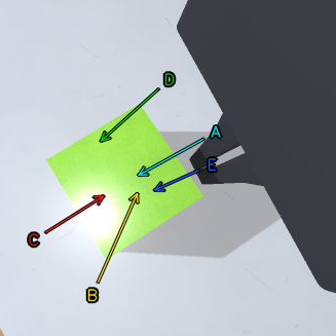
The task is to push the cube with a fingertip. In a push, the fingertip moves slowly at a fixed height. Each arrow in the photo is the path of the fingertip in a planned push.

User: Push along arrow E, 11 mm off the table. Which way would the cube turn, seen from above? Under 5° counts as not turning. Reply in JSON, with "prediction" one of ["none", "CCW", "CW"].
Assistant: {"prediction": "CW"}
